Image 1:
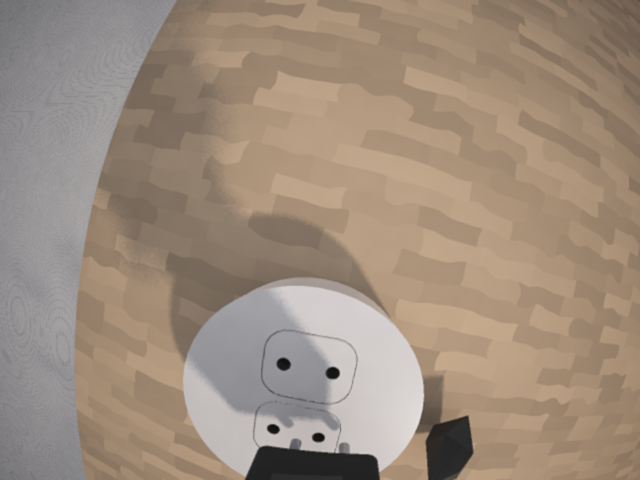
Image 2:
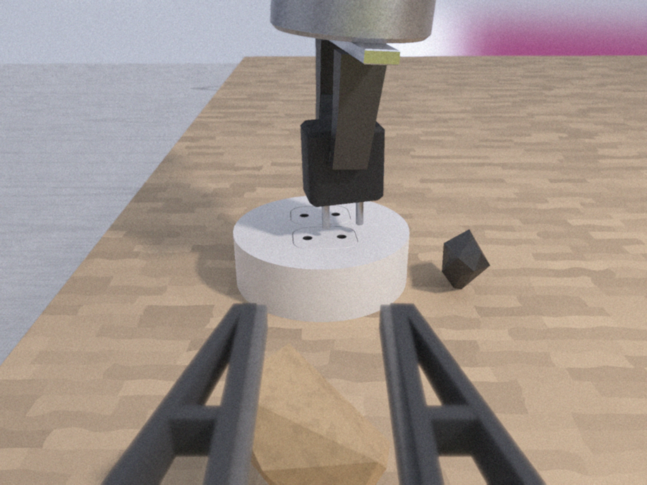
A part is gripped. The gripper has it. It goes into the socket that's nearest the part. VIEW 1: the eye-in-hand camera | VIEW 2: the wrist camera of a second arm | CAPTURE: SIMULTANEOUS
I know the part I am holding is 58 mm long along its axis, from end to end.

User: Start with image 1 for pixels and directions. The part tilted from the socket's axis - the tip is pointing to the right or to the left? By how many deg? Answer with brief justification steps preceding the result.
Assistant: Tip at [320, 443]
10 mm back along its center line: [318, 459]
If it were straight, that would be at [318, 459]
The difference has a component of 0.7 px to the left
At about 2.73 px/mm, that's 0.7 / 2.73 = 0.3 mm
Its tail end leans asin(0.3 / 10) = 2° that way, so its tip points to the right
Final answer: 2 deg right
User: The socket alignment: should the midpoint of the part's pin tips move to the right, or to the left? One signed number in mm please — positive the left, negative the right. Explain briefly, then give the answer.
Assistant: Tip at [320, 443], socket at [295, 433]
Gap along the axis ≈ 5.9 mm
Pushed straight in, it lands at [320, 435]
Its miss has a component of 25.2 px to the right
Scale that way ≈ 2.43 px/mm
Offset = 25.2 / 2.43 = 10.4 mm
Final answer: +10.4
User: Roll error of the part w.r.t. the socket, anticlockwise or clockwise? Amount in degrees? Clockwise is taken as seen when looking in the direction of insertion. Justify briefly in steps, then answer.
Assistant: Across its tip, its midline runs from [291, 441] to [349, 445]
Matched to the socket, that would run from [291, 438] to [349, 448]
So it's rolled about 7° anticlockwise
Final answer: 7 deg anticlockwise
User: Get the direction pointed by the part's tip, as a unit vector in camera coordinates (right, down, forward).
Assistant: [0.10, -0.02, 0.99]
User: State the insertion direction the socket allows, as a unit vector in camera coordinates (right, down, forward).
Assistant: [0.07, 0.01, 1.00]
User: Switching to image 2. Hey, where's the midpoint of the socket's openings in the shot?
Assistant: [324, 237]
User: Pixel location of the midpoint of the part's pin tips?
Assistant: [343, 226]
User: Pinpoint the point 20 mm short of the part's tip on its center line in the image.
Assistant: [342, 192]
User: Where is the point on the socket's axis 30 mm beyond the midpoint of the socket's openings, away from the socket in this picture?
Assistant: [324, 186]
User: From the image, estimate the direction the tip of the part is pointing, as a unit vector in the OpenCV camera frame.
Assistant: [0.03, 0.88, 0.47]
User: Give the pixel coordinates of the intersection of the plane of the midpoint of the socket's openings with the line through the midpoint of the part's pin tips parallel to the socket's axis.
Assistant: [342, 235]
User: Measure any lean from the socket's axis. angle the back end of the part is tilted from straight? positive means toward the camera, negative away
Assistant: +2°
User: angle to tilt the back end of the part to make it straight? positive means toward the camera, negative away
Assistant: -2°
